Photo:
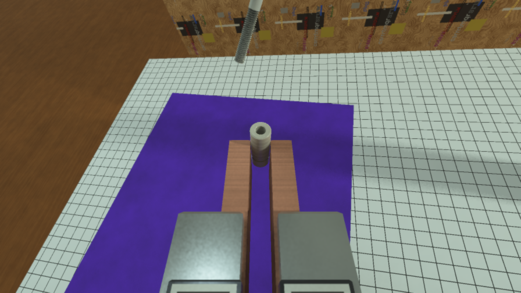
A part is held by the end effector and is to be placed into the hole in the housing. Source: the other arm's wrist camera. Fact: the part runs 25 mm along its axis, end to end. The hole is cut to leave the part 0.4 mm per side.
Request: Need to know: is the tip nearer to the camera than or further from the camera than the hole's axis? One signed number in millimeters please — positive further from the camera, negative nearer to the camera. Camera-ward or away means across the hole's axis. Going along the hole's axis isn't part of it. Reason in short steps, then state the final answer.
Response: Tip at (238,61), hole at (260,130)
Gap along the axis ≈ 26.3 mm
Pushed straight in, it lands at (244,119)
Its miss has a component of 11.0 px further from the camera
Scale that way ≈ 2.13 px/mm
Offset = 11.0 / 2.13 = 5.2 mm
=> 5.2
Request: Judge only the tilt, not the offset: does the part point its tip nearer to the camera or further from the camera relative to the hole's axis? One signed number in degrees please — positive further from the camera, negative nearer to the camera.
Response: -20
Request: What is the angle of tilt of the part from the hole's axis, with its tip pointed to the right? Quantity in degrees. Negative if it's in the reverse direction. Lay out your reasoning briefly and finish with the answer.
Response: Tip at (238,61)
10 mm back along its center line: (249,24)
If it were straight, that would be at (235,27)
The difference has a component of 13.9 px to the right
At about 3.98 px/mm, that's 13.9 / 3.98 = 3.5 mm
Its back end leans asin(3.5 / 10) = 20° that way, so its tip points to the left
=> -20
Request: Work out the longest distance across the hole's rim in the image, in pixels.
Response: 10
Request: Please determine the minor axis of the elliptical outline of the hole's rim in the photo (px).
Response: 8
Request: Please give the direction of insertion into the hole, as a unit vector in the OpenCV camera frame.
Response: [0.00, 0.52, 0.85]
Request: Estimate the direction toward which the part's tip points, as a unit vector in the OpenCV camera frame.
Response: [-0.33, 0.75, 0.58]
